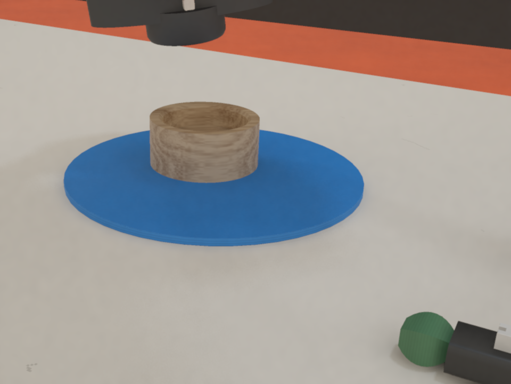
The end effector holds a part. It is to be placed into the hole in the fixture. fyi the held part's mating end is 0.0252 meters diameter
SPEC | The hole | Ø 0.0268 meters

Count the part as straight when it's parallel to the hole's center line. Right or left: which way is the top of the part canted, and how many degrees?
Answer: Left, 7 degrees

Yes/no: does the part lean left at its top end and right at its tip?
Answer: yes

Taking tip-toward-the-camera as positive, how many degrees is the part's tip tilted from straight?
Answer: -5 degrees

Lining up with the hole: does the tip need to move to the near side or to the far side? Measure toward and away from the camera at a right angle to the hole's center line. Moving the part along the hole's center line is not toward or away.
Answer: Near side

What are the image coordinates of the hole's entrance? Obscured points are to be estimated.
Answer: (205, 116)

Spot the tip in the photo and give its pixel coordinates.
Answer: (187, 35)

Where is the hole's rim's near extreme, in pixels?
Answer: (205, 130)

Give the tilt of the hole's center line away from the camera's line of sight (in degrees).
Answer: 73

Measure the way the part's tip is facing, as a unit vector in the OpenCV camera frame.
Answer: [0.07, 0.88, 0.47]

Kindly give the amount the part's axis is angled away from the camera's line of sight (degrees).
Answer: 75

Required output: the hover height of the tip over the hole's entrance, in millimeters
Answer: 22.3

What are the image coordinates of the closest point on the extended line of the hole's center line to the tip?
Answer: (206, 45)

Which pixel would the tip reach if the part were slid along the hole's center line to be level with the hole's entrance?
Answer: (186, 103)

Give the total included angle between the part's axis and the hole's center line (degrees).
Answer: 9
